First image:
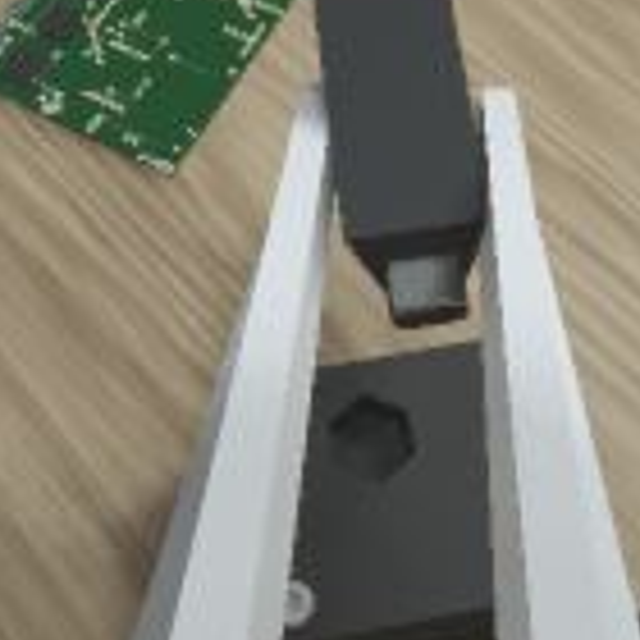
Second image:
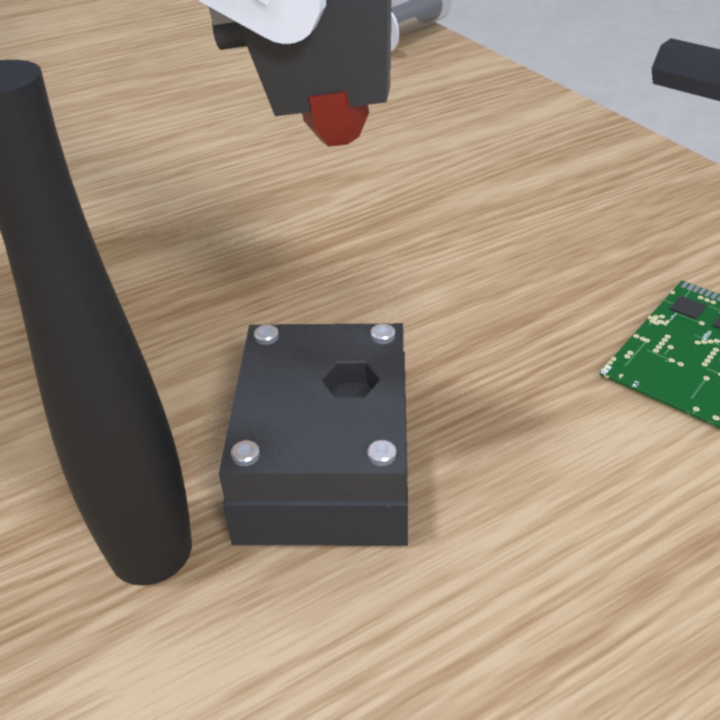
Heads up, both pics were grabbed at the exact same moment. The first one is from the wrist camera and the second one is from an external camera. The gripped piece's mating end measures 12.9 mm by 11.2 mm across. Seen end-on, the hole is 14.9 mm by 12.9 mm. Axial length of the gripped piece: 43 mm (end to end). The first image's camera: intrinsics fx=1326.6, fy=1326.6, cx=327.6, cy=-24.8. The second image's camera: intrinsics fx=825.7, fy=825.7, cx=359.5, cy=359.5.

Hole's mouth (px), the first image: x=371, y=438
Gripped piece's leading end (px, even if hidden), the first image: x=415, y=227
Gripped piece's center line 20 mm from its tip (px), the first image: x=406, y=167
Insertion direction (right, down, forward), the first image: [0.03, 0.63, 0.77]
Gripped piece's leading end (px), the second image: x=340, y=139
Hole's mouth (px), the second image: x=350, y=378
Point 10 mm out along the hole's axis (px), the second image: x=349, y=348
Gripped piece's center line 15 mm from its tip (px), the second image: x=326, y=61
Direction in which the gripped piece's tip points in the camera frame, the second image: [0.16, 0.81, 0.56]
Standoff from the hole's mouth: 6.8 cm
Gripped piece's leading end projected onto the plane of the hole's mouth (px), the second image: x=353, y=395
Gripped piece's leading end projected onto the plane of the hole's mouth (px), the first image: x=406, y=426
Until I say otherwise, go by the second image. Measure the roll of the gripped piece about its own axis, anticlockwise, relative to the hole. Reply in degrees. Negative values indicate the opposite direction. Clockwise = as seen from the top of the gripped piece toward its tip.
-3.9
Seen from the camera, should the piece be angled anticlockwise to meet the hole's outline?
Yes
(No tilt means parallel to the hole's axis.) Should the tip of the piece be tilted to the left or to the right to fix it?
The tip should be tilted to the left.
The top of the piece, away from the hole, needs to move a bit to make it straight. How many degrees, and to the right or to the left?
7.0° to the right
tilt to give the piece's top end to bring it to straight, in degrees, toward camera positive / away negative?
+6.5°
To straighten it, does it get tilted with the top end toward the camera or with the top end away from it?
Top toward
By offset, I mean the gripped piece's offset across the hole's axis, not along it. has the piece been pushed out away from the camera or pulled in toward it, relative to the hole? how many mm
pulled in toward the camera, 6 mm
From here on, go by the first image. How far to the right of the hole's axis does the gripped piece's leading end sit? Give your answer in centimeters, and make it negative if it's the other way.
0.6
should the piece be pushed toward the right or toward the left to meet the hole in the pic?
toward the left
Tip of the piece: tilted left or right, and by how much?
Right by 4.2°
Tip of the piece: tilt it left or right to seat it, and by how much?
Left by 4.2°
